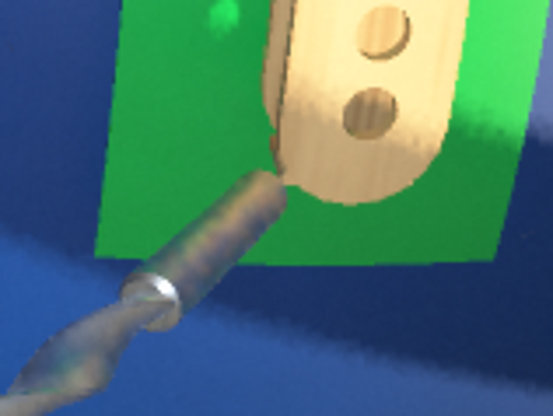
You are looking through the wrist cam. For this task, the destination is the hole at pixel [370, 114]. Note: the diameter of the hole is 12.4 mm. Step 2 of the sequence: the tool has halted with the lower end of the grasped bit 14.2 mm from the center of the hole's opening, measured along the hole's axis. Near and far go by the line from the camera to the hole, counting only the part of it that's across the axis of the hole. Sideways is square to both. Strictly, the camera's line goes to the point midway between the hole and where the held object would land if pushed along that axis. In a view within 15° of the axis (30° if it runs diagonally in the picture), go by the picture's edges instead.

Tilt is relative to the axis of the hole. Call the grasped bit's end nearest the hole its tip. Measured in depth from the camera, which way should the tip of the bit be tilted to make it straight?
Toward the camera
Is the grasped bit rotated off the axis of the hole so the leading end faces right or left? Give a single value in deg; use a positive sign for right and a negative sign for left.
26
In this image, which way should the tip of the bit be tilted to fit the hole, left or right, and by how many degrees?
Left, 26 degrees
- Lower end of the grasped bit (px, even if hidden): (263, 194)
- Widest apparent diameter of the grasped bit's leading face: 44 px
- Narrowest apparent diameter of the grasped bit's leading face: 39 px
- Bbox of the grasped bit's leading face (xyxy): [241, 173, 284, 214]
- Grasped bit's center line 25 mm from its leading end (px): (208, 247)
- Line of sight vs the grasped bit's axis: 32°
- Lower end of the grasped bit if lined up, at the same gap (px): (386, 141)
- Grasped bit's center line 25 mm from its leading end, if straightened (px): (278, 257)
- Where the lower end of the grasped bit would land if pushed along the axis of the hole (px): (255, 163)
